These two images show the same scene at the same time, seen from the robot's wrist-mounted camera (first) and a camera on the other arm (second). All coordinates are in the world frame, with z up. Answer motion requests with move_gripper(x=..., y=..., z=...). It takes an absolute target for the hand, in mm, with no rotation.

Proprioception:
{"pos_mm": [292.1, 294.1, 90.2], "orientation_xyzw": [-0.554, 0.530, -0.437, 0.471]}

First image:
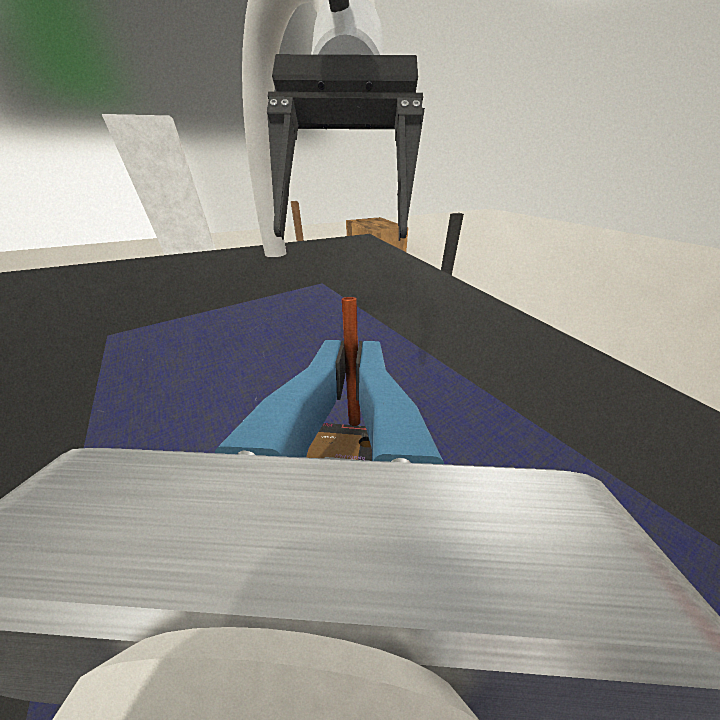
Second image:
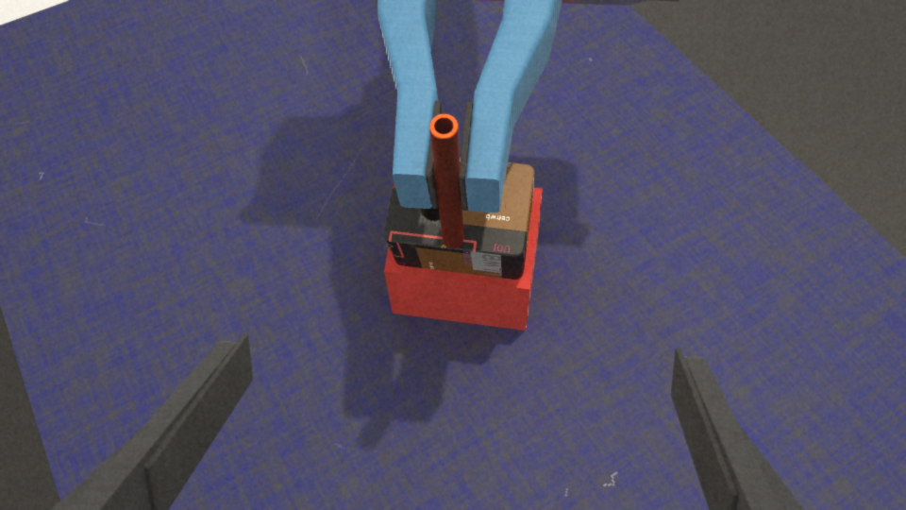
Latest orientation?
[-0.554, 0.530, -0.437, 0.471]
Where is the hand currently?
[292.1, 294.1, 90.2]
